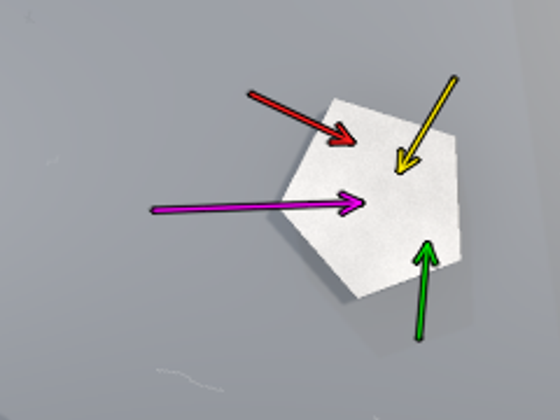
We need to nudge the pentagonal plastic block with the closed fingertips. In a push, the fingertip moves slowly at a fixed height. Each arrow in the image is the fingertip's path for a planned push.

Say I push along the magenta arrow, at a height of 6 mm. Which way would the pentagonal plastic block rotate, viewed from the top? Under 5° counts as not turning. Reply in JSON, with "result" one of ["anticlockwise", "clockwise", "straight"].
{"result": "straight"}

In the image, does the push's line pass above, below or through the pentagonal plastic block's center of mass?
Through it

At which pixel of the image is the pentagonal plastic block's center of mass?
(380, 201)

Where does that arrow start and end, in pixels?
From (153, 210) to (360, 202)
